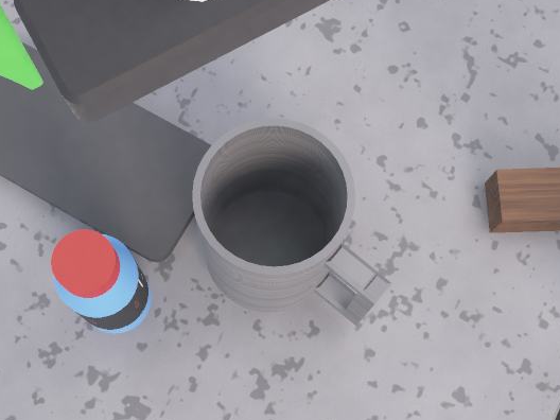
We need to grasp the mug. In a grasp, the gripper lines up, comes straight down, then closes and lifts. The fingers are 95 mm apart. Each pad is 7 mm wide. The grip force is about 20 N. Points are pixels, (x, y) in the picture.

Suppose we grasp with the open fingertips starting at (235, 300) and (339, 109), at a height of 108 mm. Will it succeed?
No.
